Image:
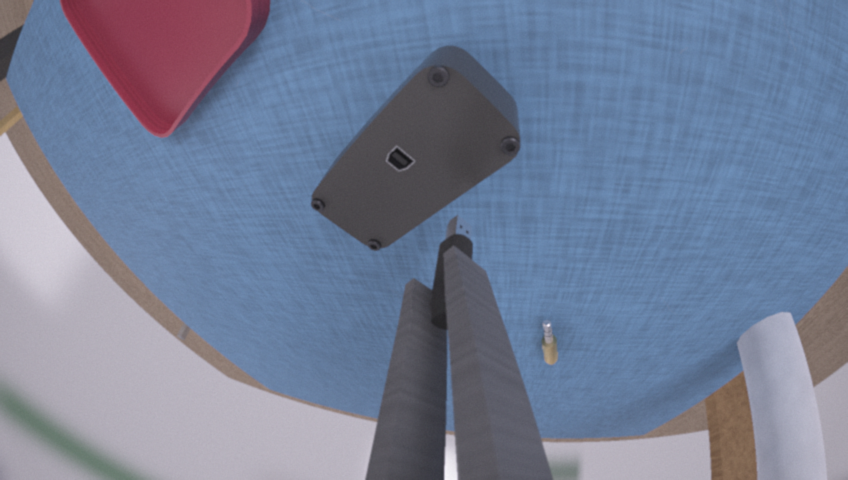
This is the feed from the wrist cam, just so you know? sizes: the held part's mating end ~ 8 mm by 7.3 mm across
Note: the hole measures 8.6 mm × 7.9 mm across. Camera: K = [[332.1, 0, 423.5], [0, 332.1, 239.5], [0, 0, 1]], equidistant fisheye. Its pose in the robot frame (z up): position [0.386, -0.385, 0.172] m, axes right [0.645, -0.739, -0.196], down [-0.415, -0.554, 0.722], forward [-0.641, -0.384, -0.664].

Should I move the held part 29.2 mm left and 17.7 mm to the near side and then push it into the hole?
Not yet. Swing the held part's tail end 2.1 degrees left and 4.6 degrees to the far side, pivoting on its tip. Then make that move, and guide it straight in.

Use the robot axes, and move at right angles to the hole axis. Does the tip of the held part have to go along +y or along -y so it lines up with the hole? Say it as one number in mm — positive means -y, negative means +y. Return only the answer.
-34.1

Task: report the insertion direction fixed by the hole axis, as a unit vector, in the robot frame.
[0.00, 0.00, -1.00]

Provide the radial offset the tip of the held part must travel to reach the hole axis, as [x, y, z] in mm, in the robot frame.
[1.3, 34.1, 0.0]

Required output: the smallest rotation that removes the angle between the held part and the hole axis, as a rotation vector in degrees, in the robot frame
[0, -5, 0]

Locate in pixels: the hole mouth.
[399, 159]

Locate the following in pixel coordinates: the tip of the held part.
[458, 224]

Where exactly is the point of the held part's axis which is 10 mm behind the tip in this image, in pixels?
[456, 241]

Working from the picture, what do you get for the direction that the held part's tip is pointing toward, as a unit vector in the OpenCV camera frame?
[0.14, -0.68, 0.72]

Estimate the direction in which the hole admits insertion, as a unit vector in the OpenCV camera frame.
[0.20, -0.72, 0.66]

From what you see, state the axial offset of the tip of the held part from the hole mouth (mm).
6.5

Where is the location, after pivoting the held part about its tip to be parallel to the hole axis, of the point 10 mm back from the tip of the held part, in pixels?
[455, 242]

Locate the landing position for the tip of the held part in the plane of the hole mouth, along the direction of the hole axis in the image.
[460, 213]

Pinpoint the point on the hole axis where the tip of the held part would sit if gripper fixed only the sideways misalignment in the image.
[394, 169]
